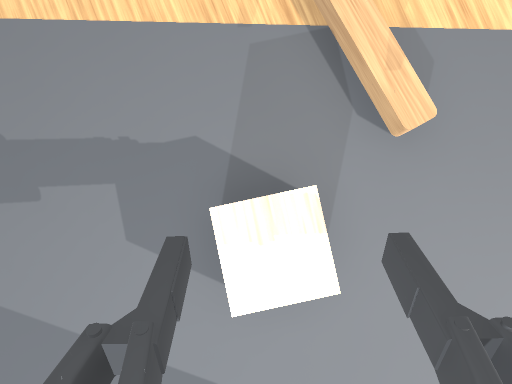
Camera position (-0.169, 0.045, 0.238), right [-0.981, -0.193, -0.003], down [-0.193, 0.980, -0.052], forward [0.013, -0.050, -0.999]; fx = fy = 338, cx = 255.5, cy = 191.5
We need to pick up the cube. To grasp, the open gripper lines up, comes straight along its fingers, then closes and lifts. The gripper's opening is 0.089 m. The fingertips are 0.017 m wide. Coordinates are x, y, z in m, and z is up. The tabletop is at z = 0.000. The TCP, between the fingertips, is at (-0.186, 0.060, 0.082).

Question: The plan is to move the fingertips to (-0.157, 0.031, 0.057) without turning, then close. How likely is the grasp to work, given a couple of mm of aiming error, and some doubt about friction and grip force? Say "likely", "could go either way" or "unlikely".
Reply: unlikely

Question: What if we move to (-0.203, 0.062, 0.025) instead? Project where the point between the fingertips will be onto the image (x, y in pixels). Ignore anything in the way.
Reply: (306, 245)

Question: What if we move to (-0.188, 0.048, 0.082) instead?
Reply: (296, 223)
